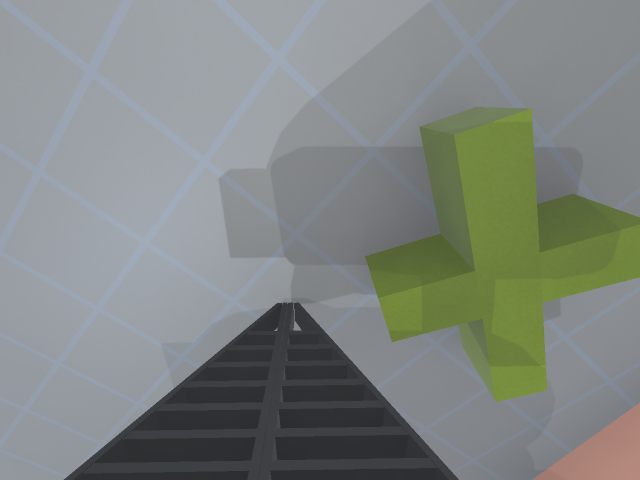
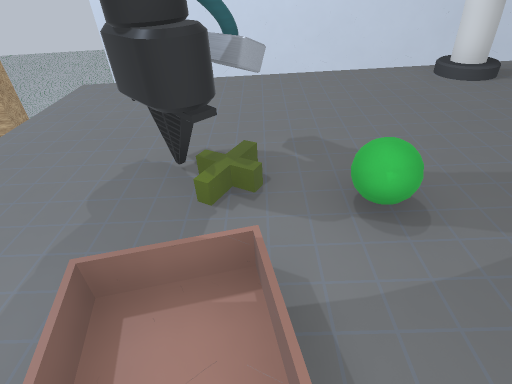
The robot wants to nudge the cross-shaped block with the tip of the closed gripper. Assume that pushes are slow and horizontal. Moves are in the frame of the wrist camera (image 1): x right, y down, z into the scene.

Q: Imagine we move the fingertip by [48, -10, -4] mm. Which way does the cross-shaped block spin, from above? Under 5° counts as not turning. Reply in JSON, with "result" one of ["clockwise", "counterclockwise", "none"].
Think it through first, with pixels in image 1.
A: The push goes from [288, 311] to [451, 281].
In image 1, it goes mostly right.
The center of mass is at [486, 264]. Projected to the push's height, it's at [477, 255].
The push's line passes below the center of mass.
Pushing right, below the center of mass, turns it counterclockwise.
Answer: {"result": "counterclockwise"}

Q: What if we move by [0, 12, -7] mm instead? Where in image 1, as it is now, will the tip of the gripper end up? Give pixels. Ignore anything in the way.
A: [286, 359]
